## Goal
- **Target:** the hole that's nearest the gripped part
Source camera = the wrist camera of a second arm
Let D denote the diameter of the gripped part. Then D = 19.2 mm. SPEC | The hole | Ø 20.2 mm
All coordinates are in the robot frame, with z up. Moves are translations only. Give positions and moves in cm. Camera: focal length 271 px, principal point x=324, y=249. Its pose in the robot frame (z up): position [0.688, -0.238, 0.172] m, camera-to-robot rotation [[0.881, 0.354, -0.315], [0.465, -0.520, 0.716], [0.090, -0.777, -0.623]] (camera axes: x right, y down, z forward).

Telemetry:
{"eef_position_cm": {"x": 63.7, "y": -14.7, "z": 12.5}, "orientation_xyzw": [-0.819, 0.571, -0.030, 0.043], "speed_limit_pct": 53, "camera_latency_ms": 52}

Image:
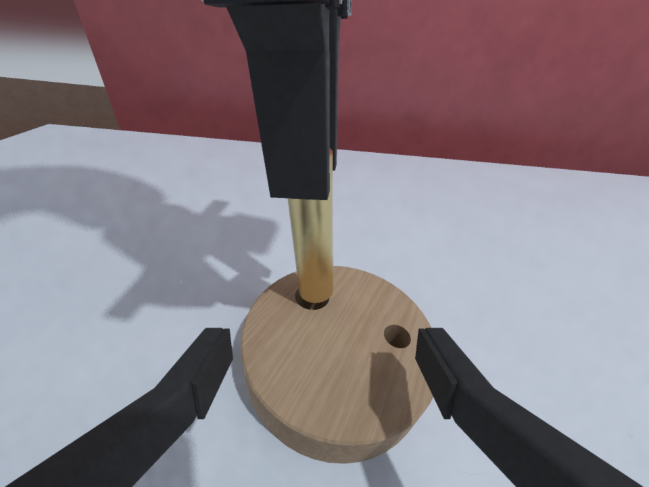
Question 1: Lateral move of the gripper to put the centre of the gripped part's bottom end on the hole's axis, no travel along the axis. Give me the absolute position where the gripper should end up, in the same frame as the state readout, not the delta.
{"x": 63.4, "y": -14.6, "z": 12.5}
